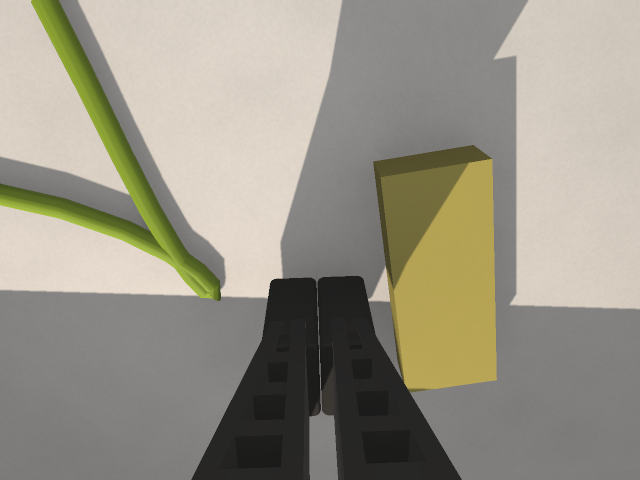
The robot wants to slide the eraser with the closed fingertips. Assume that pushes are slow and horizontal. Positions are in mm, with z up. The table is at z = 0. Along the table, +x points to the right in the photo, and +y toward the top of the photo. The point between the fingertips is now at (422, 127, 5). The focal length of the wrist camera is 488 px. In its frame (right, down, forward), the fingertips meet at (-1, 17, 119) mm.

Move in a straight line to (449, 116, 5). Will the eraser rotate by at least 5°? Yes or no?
Yes
